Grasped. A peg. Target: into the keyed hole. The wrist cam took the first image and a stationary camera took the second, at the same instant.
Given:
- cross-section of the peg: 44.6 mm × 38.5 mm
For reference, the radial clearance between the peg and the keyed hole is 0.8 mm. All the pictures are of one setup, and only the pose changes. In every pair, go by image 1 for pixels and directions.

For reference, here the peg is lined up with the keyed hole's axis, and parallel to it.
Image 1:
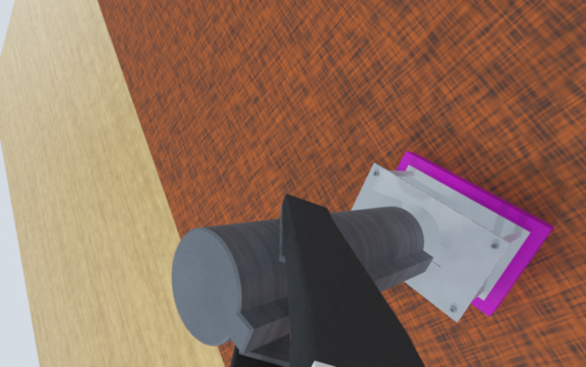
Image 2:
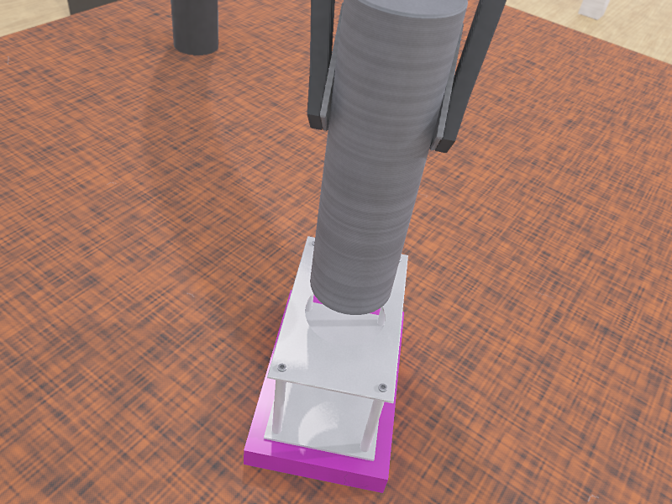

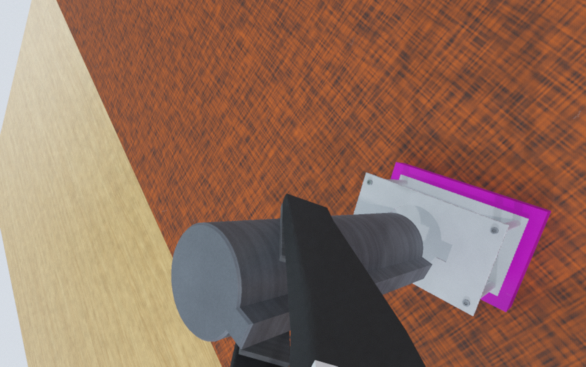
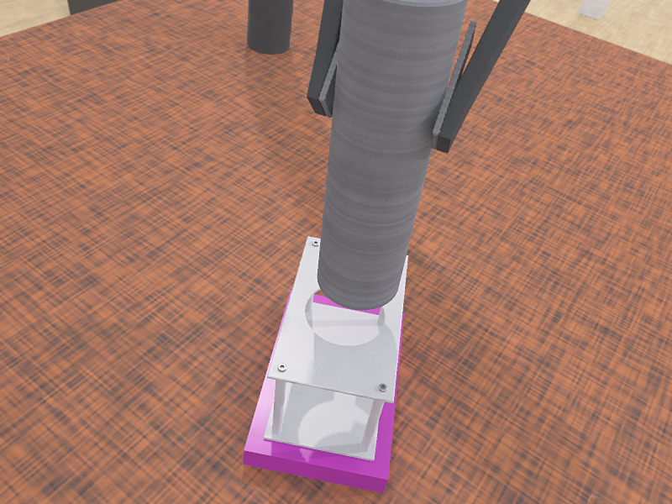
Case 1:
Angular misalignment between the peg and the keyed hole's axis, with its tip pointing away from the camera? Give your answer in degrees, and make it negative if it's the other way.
1

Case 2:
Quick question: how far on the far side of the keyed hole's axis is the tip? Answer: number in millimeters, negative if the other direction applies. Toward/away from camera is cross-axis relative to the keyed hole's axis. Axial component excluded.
1

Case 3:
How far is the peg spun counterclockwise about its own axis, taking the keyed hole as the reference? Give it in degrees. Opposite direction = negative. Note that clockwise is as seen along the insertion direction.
-10

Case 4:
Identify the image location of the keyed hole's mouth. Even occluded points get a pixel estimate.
(410, 235)

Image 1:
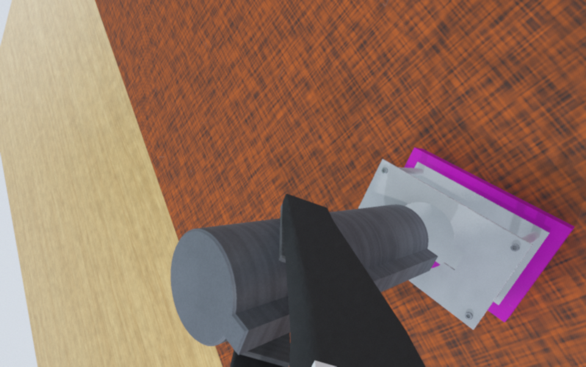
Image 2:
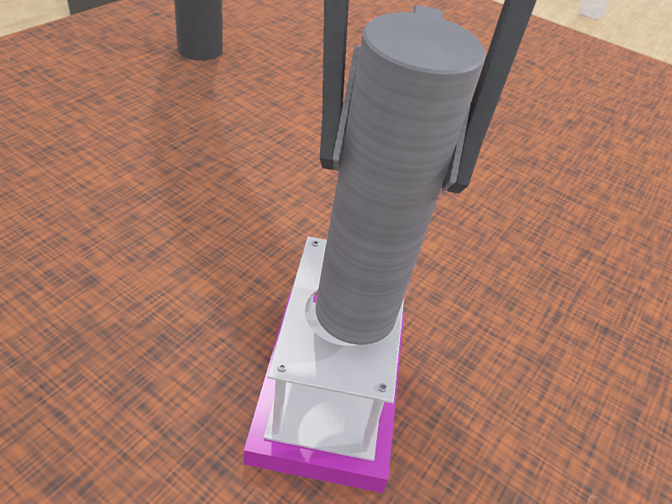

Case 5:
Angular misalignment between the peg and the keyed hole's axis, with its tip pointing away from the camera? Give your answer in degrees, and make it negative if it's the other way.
-2

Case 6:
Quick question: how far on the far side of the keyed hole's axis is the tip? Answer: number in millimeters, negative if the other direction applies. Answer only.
9

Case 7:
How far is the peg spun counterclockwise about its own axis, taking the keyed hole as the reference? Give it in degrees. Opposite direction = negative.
0

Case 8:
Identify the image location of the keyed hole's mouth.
(419, 235)

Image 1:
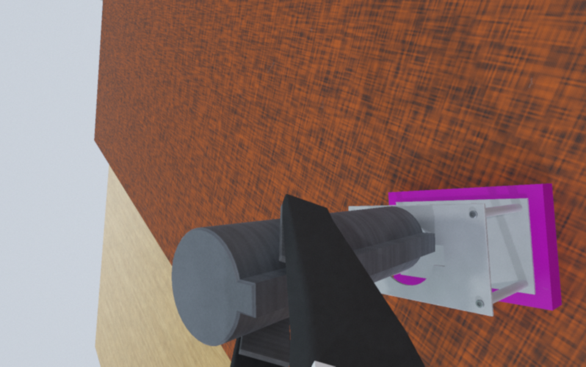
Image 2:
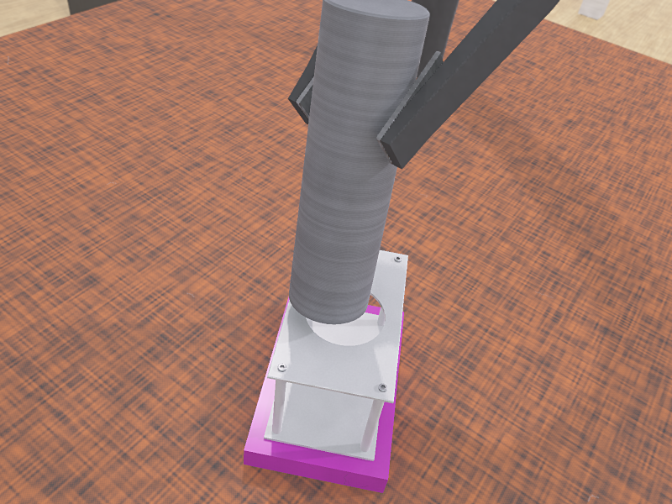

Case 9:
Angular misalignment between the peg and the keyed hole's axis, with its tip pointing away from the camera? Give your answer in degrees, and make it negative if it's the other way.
10

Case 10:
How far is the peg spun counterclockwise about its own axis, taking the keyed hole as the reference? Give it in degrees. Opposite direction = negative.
-3

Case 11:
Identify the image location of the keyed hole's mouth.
(404, 252)
